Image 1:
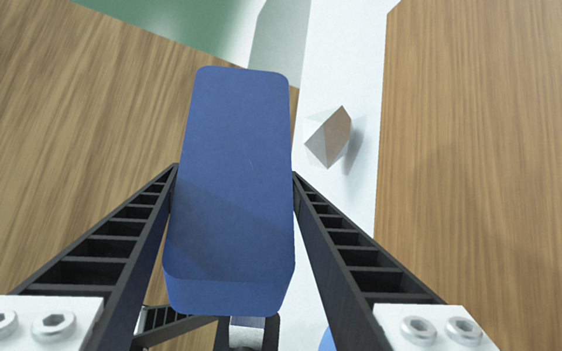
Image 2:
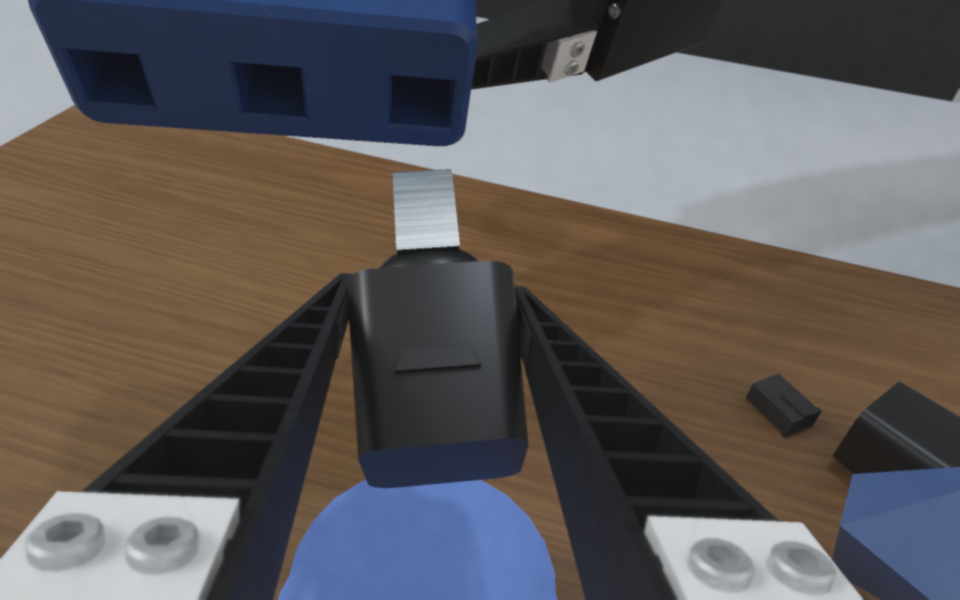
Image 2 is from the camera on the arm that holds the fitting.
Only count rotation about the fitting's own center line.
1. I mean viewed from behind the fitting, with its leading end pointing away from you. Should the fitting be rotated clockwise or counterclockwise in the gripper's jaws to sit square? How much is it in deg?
clockwise, 5°
